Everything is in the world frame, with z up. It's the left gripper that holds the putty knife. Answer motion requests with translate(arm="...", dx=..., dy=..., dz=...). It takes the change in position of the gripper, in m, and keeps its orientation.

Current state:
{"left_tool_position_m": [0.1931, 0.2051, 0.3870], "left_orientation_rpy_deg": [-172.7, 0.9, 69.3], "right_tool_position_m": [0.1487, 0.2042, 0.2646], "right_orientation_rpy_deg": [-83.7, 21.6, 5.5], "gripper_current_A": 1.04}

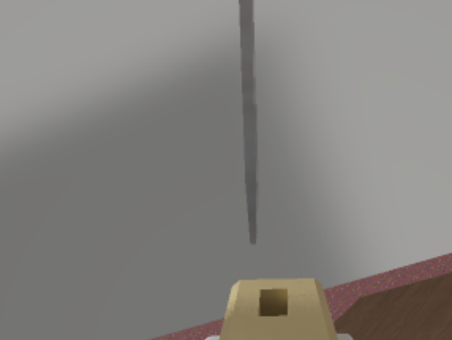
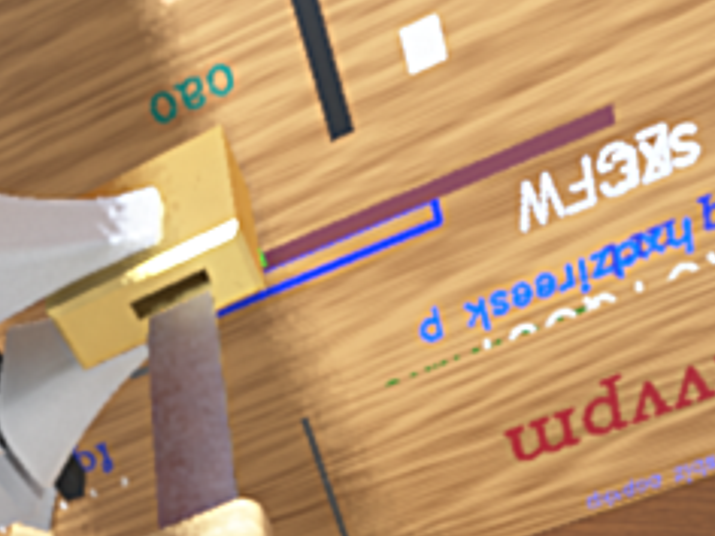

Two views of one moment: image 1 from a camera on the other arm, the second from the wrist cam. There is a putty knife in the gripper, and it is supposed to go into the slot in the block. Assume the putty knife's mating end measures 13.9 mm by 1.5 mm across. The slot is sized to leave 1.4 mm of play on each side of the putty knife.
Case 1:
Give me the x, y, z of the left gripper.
[0.1931, 0.2051, 0.3870]
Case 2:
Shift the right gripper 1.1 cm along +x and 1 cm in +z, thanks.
translate(arm="right", dx=0.0110, dy=0.0000, dz=0.0100)
